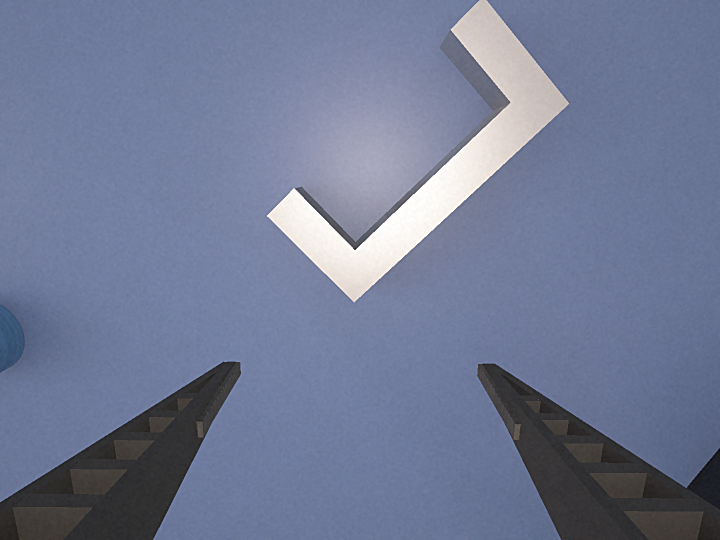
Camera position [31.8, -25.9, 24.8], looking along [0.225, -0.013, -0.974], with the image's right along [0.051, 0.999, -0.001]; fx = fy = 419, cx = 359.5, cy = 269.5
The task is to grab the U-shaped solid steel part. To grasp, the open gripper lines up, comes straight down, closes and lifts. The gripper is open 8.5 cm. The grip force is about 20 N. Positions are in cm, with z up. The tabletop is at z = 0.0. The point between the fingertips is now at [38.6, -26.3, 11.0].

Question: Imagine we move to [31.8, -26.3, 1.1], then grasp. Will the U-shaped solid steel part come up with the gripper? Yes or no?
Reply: No
